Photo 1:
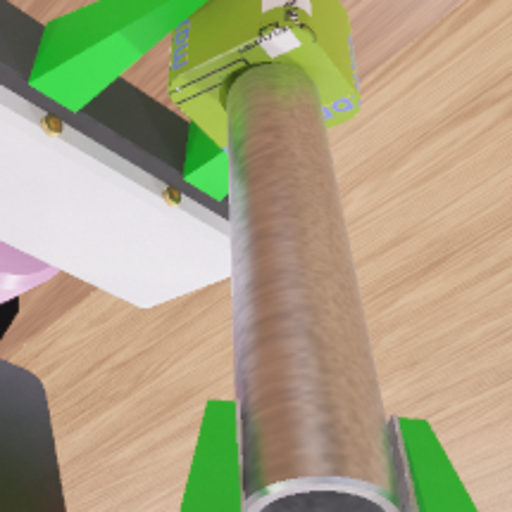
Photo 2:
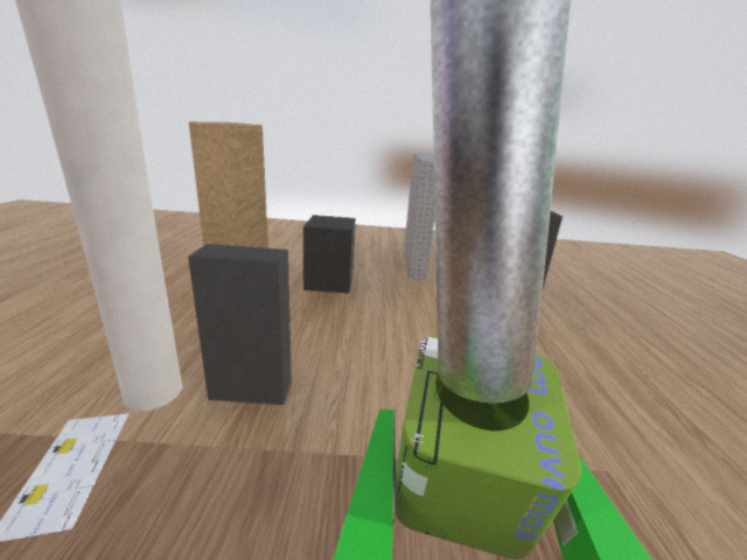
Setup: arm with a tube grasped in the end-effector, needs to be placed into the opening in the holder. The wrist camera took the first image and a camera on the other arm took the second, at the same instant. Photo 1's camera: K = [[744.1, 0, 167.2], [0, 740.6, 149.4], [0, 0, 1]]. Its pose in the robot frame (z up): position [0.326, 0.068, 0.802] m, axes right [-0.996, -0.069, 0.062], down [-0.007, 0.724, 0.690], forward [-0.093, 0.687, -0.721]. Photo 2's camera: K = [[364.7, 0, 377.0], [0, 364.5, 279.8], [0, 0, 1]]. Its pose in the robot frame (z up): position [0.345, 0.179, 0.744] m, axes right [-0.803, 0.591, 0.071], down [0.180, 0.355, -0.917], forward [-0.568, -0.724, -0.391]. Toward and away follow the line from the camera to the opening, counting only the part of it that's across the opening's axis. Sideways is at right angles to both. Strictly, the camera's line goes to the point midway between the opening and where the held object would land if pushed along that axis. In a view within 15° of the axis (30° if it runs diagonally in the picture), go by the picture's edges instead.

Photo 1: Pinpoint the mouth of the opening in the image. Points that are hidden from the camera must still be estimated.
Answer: (264,94)
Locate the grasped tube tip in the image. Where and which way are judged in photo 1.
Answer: (272,103)
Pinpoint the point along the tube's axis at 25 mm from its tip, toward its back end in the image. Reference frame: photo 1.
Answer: (283,198)
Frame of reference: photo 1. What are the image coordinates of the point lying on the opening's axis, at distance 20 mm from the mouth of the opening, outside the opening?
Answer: (267,186)
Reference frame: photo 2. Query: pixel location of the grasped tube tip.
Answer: (484,371)
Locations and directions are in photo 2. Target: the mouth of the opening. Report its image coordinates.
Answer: (481,390)
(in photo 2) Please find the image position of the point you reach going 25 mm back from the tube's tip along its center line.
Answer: (489,232)
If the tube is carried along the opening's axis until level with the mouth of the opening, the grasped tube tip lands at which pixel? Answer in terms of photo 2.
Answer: (480,382)
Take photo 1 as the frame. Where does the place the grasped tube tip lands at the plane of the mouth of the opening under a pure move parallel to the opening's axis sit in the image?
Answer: (272,90)
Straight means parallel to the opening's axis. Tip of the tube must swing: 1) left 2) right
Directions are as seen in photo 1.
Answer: 2
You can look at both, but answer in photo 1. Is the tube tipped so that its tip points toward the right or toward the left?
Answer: Its tip points toward the left.
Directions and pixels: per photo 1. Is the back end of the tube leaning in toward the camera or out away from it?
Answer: toward
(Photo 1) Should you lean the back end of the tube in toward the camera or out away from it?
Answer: away
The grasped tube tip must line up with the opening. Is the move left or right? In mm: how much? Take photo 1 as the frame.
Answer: 1 mm left
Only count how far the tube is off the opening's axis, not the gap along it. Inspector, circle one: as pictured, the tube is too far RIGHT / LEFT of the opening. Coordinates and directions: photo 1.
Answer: Right
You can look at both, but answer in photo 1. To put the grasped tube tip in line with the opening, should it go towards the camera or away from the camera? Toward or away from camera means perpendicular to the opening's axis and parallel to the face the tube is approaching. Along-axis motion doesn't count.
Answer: Away
